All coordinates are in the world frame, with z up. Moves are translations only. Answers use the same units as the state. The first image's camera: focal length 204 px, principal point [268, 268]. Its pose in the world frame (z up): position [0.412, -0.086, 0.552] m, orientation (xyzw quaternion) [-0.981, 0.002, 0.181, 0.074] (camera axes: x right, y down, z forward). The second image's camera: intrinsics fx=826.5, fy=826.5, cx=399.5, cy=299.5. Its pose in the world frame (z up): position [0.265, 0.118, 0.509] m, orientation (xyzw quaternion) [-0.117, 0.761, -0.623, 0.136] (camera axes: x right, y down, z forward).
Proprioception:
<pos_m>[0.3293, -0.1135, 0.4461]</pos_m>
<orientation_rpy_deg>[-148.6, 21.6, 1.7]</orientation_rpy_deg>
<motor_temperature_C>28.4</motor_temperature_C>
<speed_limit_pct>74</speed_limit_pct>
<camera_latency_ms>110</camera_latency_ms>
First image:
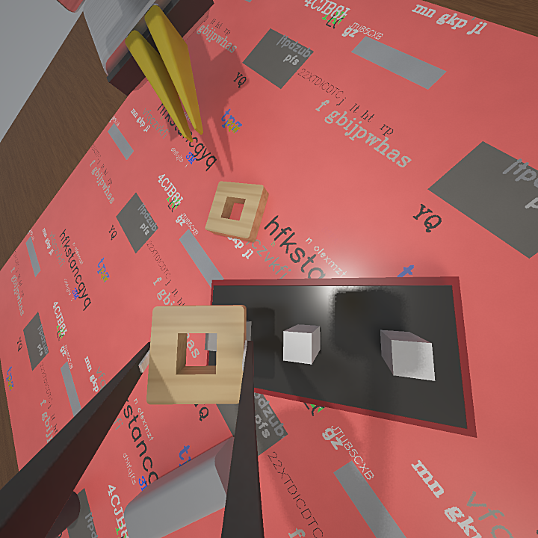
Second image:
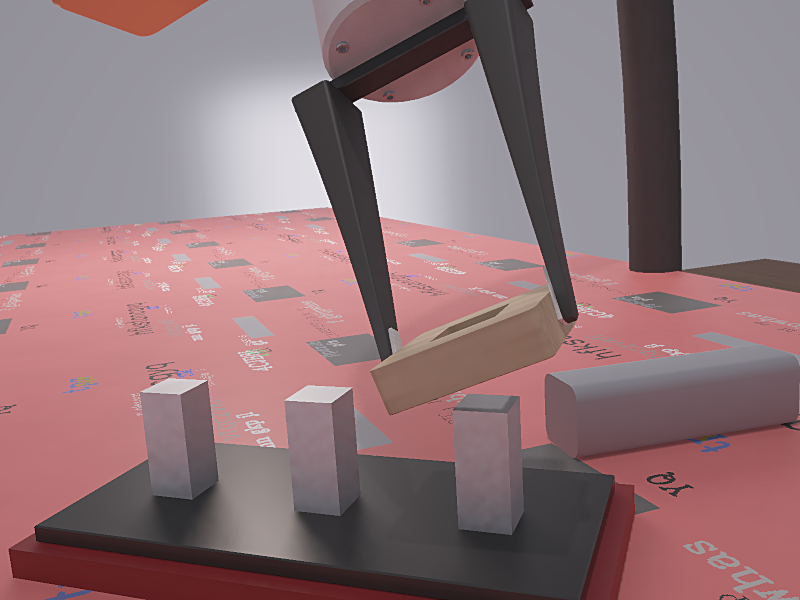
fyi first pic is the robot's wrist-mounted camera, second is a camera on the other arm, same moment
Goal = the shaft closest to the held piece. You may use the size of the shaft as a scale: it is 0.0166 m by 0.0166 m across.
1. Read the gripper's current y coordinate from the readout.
-0.1135 m

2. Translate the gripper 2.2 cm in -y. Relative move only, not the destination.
[0.0000, -0.0220, 0.0000]
